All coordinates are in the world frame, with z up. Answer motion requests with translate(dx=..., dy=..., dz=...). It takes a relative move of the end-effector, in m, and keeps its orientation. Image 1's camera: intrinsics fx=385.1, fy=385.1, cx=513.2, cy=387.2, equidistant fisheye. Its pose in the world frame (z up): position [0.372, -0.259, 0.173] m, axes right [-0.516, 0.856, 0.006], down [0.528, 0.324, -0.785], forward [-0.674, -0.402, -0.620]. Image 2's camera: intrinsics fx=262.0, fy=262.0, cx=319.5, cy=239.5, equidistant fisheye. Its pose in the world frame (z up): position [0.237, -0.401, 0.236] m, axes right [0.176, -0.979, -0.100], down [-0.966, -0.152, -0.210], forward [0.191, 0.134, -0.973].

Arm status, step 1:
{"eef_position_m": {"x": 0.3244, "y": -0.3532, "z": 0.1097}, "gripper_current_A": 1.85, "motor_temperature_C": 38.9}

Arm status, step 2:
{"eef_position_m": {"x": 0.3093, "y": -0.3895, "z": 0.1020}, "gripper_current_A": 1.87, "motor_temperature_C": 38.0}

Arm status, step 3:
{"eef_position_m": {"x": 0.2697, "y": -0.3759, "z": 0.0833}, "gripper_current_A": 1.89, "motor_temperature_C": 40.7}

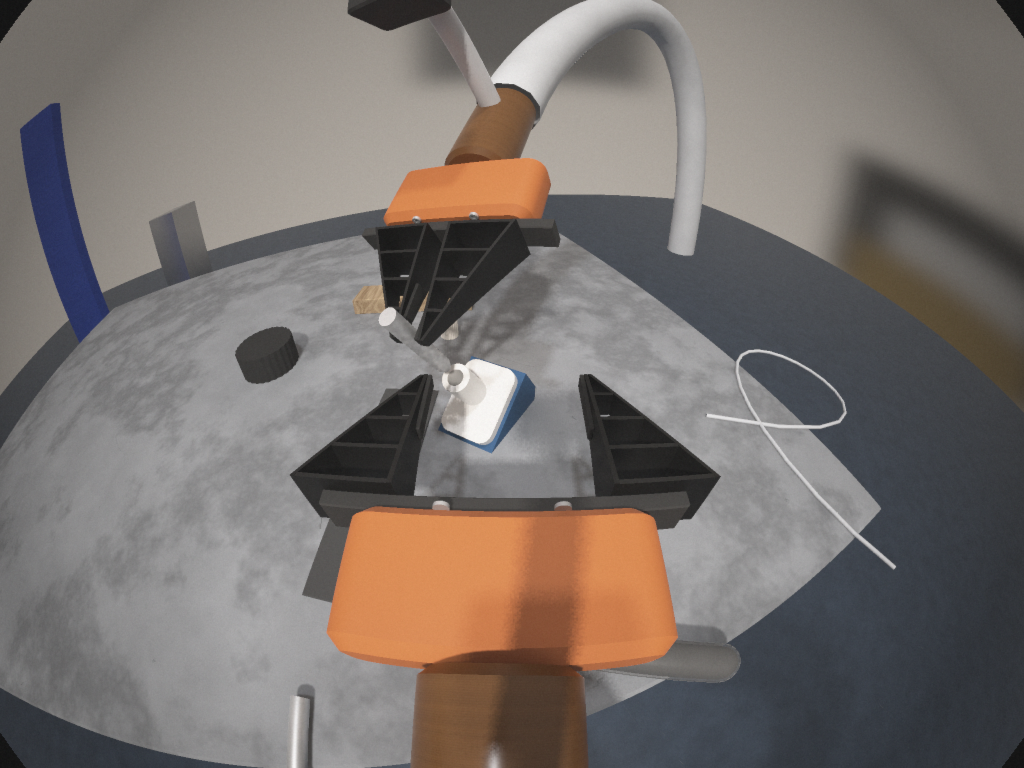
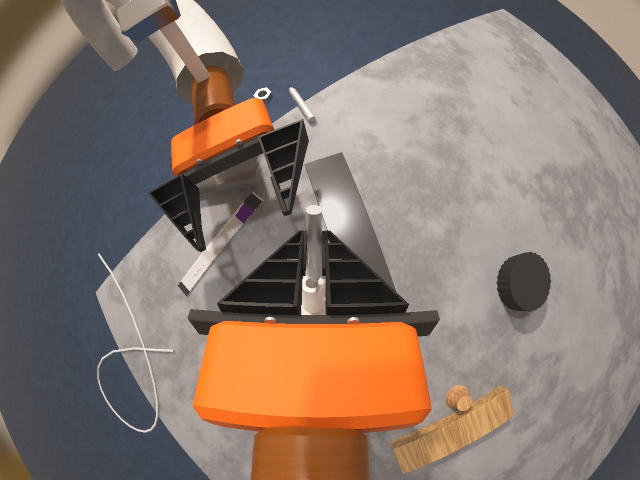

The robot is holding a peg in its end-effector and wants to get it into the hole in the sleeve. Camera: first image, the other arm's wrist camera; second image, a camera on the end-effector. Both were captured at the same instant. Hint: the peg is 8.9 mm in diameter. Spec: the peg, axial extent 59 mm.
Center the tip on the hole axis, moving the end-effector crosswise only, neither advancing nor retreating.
translate(dx=0.0016, dy=0.0030, dz=-0.0012)
